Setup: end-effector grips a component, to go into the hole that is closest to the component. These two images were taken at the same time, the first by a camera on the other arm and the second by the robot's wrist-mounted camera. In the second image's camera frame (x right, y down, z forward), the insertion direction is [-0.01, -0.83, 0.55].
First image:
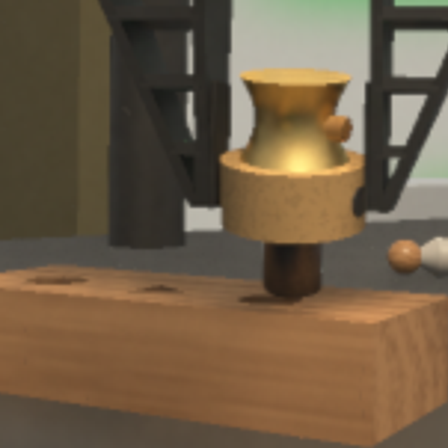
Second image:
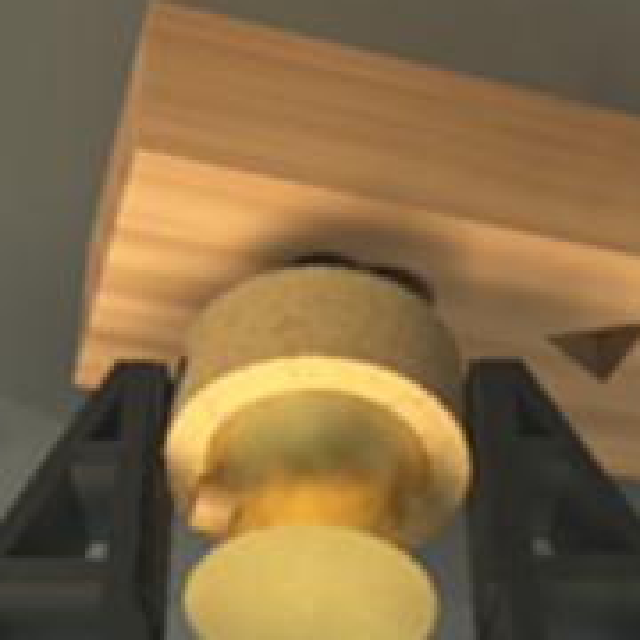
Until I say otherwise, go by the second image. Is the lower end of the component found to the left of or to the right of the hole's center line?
Left
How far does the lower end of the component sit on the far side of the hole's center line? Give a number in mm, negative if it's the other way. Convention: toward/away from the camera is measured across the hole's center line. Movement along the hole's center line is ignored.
-6
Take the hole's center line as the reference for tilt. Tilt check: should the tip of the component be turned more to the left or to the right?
left
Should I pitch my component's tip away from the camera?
No.
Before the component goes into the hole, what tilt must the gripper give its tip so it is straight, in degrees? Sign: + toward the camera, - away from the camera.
+12°
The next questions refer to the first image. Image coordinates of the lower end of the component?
(292, 288)
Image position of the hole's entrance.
(270, 299)
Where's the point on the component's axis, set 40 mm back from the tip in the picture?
(295, 97)
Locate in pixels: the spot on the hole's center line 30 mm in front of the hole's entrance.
(272, 159)
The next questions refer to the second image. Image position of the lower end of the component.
(324, 294)
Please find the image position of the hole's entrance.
(376, 304)
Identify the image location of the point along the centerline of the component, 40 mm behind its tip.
(311, 571)
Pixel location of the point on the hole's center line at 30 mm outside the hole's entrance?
(384, 527)
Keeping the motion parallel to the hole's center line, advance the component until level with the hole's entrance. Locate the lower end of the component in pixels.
(324, 270)
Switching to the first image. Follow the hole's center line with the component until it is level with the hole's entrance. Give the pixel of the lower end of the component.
(292, 304)
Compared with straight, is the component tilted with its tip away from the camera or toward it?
It's tilted with its tip away from the camera.
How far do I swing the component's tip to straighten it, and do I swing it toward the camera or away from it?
12°, toward the camera
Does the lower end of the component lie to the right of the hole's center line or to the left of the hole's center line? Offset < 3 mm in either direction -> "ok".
Right
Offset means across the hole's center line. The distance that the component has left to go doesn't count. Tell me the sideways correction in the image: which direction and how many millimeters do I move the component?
Left, 5 mm
